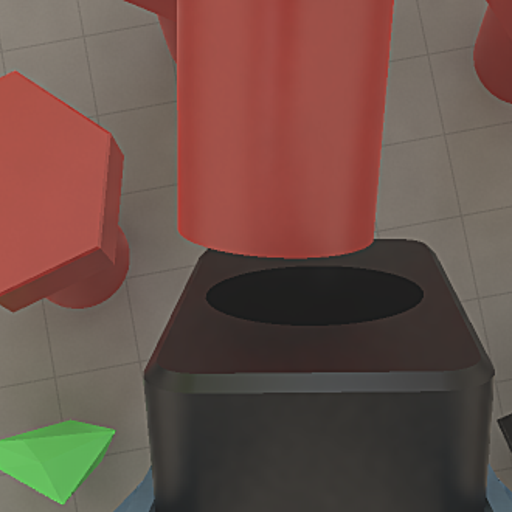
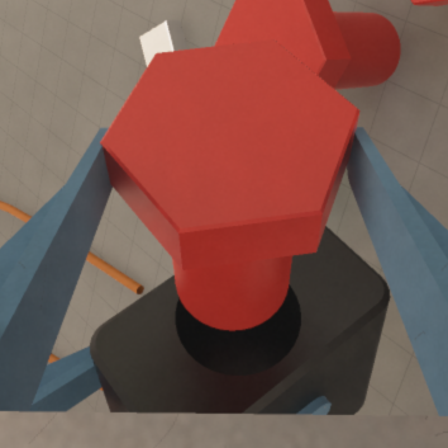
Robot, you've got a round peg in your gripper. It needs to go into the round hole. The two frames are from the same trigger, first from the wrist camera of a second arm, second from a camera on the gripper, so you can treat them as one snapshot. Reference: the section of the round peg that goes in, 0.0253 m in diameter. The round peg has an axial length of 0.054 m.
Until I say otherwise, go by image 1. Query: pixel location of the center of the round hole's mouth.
[314, 292]

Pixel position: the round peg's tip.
[276, 231]

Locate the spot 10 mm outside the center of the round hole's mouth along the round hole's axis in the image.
[313, 215]

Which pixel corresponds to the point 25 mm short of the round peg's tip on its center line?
[284, 22]

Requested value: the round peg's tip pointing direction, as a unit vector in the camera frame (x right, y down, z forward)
[-0.06, 0.90, 0.42]

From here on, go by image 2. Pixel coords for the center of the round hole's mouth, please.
[237, 314]

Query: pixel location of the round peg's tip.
[232, 275]

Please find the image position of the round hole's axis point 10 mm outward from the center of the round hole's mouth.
[237, 291]

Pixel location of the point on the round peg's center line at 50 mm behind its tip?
[231, 137]

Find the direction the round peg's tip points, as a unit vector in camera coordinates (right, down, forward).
[0.03, 0.65, 0.76]

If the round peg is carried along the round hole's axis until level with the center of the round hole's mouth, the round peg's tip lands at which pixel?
[232, 293]

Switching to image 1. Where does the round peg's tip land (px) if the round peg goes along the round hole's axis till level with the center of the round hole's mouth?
[278, 287]

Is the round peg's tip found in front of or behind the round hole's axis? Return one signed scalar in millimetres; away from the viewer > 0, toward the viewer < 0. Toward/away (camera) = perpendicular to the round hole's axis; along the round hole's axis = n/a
+2.6

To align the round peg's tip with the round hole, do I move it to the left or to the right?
Right

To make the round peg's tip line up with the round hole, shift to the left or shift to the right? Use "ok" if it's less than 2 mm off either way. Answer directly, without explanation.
Right

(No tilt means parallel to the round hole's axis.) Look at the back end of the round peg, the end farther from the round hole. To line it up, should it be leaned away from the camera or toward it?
Away

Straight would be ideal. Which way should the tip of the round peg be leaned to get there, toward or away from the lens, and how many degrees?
Toward the lens, 2°

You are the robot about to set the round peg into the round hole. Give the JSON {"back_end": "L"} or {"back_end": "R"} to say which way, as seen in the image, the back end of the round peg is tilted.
{"back_end": "R"}
